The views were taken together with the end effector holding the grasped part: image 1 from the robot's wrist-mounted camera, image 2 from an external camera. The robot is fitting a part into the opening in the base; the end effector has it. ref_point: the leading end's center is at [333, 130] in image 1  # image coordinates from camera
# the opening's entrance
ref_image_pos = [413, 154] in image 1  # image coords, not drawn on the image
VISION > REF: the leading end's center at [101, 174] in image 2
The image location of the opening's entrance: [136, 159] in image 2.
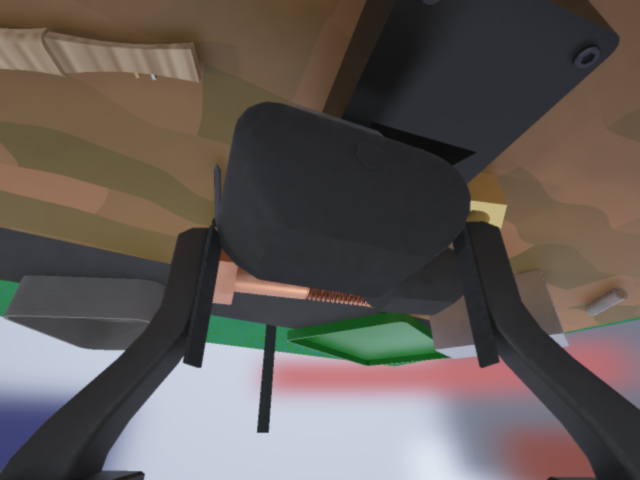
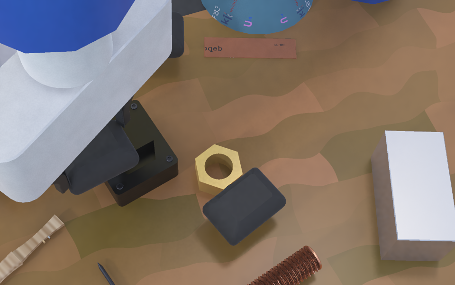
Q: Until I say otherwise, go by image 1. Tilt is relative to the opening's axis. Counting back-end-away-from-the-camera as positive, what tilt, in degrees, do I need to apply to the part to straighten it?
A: 2 degrees
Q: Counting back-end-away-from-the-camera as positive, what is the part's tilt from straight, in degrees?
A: -2 degrees
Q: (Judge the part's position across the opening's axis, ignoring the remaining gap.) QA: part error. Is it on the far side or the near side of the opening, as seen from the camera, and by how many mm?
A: Near side, 16.1 mm
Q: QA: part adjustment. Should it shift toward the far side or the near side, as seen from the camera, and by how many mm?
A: Far side, 16.1 mm
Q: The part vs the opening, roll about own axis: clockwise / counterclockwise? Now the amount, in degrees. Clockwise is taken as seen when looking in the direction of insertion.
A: clockwise, 2 degrees
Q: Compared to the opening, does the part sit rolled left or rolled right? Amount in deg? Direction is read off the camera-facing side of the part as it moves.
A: right, 2 degrees
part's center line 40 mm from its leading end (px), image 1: [336, 253]
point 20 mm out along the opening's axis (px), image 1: [423, 206]
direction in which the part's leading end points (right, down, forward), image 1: [0.00, -0.84, 0.54]
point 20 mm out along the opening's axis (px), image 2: [134, 147]
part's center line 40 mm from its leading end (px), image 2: [92, 148]
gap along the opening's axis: 1.4 mm
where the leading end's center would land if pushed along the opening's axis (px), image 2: [102, 175]
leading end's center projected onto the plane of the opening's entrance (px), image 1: [333, 127]
